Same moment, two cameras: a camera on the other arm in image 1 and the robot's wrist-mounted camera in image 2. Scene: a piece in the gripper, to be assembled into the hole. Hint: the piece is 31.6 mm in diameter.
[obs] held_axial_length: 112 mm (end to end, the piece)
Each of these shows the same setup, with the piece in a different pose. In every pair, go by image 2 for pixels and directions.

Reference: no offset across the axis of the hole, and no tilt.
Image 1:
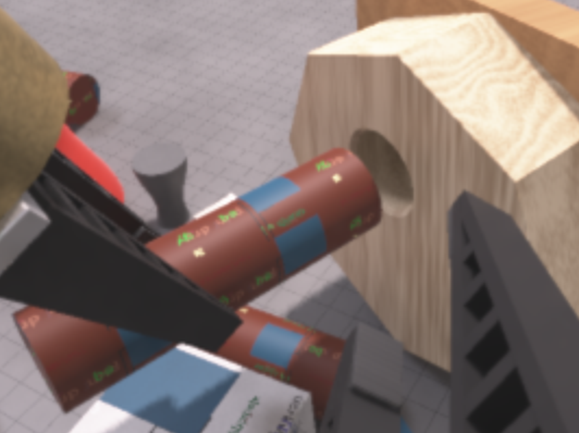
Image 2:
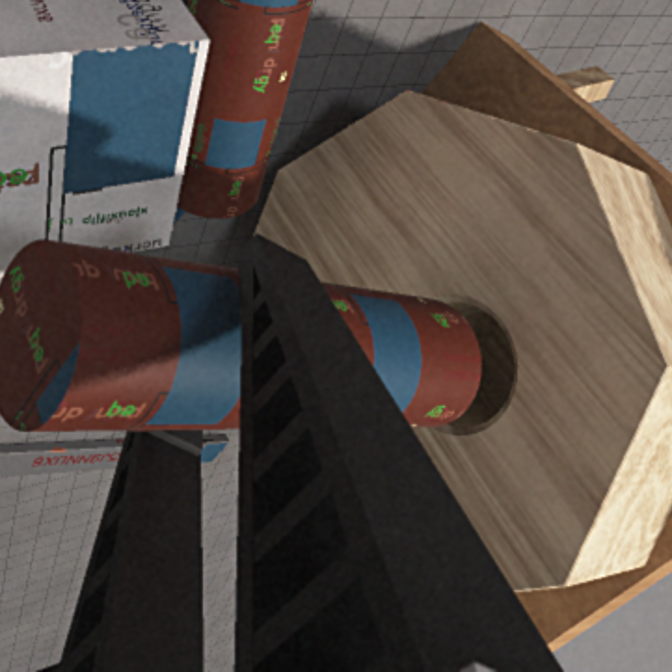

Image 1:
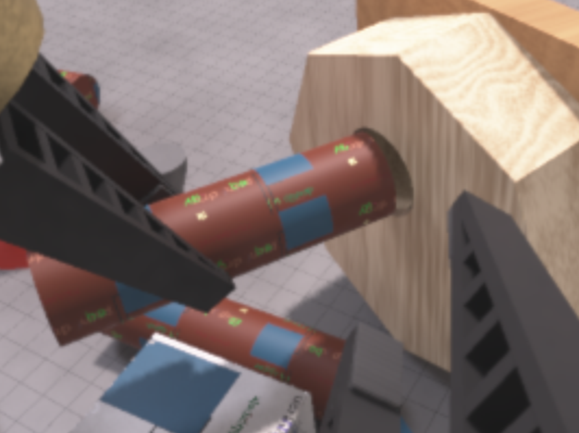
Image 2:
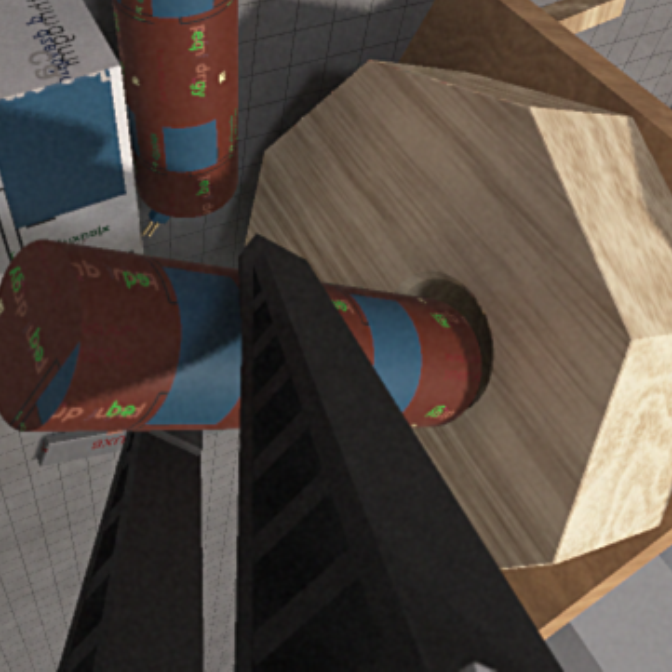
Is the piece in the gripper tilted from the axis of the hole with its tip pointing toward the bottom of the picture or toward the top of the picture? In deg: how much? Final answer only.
down, 7°
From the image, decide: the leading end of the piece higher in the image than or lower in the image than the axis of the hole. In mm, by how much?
lower, 4 mm
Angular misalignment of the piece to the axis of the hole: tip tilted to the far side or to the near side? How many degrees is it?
far side, 10°
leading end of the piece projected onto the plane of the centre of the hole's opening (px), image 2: x=437, y=359
